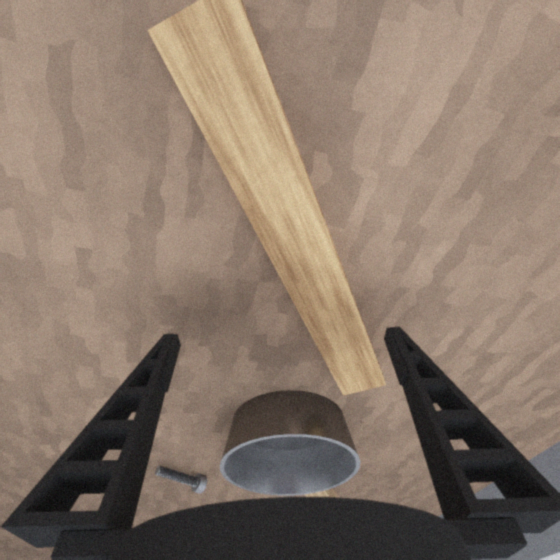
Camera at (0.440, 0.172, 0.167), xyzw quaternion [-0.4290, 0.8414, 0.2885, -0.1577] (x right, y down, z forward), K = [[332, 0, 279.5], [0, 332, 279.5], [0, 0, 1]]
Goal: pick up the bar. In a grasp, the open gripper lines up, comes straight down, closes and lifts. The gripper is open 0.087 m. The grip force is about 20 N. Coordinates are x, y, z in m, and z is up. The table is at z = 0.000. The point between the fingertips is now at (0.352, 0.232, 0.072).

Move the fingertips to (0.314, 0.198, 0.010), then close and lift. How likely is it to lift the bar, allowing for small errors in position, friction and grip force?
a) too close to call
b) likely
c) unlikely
c
